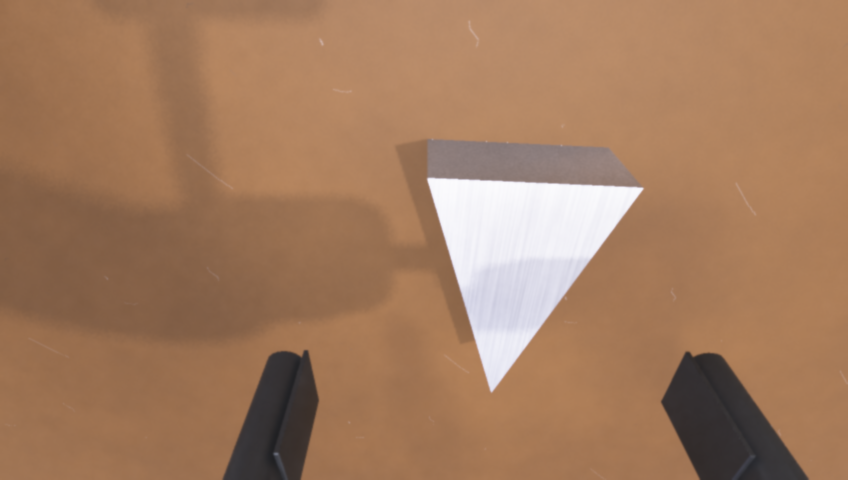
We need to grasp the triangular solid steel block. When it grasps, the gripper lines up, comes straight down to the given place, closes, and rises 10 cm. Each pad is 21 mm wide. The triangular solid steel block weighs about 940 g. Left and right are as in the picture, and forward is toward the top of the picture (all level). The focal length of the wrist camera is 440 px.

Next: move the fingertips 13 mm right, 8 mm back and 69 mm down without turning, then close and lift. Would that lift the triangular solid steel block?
Yes

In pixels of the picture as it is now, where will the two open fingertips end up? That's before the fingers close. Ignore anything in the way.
(383, 252) and (621, 253)

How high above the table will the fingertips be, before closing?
10 mm
